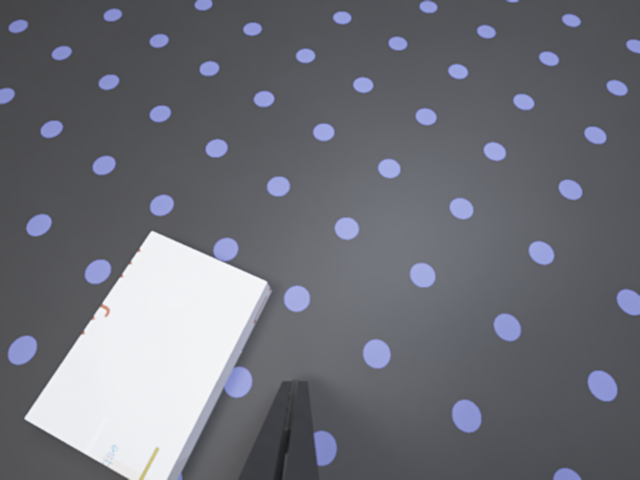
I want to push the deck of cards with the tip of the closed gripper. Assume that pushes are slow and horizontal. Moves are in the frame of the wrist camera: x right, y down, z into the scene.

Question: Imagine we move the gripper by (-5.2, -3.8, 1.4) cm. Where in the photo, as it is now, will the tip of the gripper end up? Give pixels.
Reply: (188, 297)

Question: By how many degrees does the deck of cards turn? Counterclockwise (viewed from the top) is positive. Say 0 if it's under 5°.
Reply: 34
